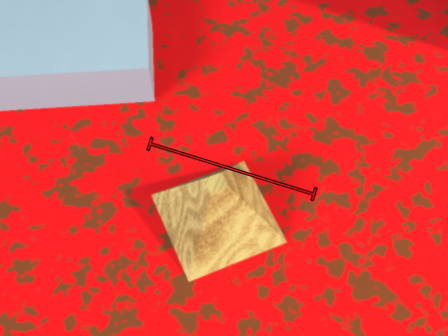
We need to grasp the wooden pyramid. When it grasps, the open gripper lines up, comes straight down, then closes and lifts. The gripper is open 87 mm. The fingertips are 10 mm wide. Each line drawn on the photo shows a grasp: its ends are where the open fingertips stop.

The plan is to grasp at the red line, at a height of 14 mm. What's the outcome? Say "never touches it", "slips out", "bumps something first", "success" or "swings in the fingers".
slips out
